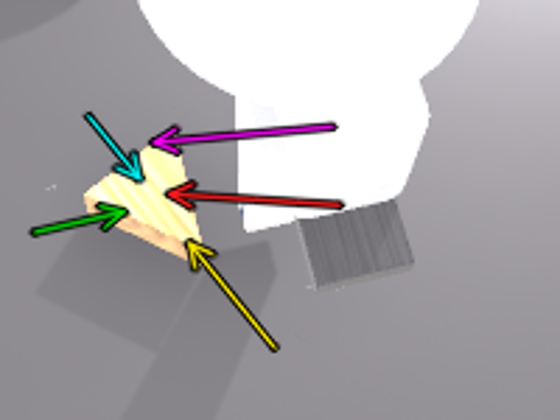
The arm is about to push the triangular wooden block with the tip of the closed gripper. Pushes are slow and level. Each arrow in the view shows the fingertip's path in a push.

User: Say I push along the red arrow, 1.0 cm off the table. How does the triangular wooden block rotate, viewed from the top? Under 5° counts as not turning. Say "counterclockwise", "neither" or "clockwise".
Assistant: neither
